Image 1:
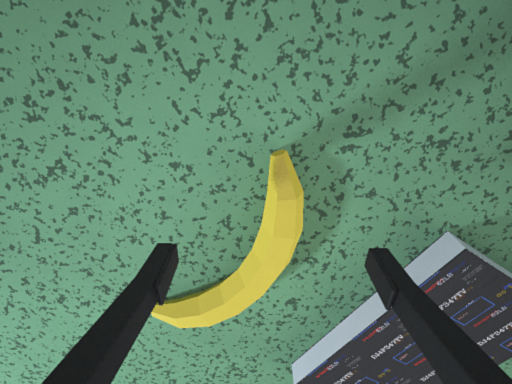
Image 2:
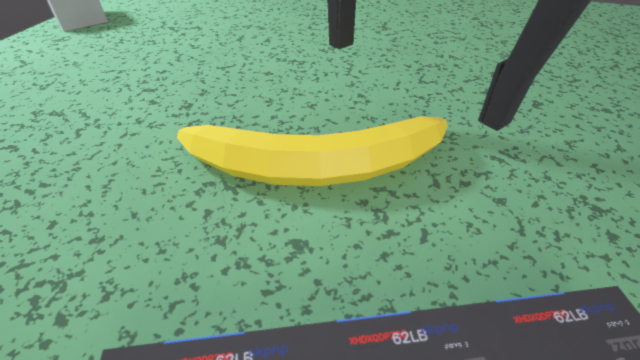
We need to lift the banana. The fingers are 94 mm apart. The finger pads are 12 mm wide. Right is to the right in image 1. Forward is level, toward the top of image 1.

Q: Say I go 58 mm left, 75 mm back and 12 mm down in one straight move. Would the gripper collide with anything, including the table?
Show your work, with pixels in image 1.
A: Path of the gripper's tip: (272, 254) to (180, 330)
Height above the table: 48 mm to 35 mm
Nothing is in the way.
Answer: No
